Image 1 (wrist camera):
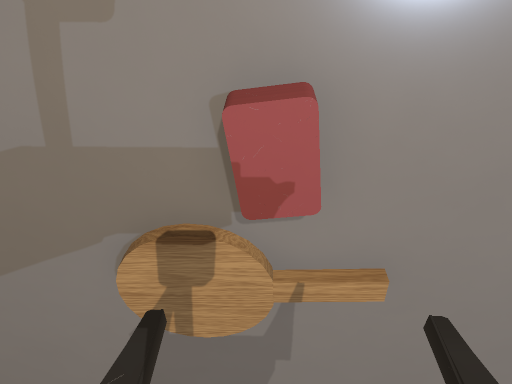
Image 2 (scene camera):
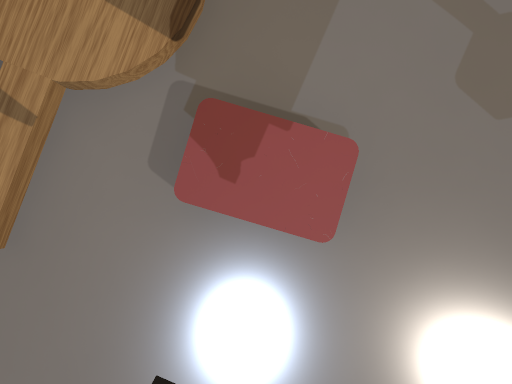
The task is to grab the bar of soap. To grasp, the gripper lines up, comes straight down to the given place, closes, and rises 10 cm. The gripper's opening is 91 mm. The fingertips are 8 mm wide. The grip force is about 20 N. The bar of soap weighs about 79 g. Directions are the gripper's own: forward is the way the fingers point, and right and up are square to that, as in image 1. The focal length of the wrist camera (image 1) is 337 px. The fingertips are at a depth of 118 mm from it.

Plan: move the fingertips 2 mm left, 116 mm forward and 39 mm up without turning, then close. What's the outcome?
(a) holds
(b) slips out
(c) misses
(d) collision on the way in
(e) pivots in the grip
b

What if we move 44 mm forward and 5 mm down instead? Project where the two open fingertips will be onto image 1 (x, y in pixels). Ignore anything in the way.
(190, 239) and (387, 242)

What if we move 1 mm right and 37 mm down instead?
(183, 367) and (402, 373)

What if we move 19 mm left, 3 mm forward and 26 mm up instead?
(94, 257) and (382, 261)

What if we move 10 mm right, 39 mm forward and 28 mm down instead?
(214, 279) and (400, 283)

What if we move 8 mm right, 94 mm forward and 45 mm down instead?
(224, 229) and (364, 231)

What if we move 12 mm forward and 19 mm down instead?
(180, 316) and (401, 321)

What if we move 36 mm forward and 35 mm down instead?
(194, 293) and (378, 297)
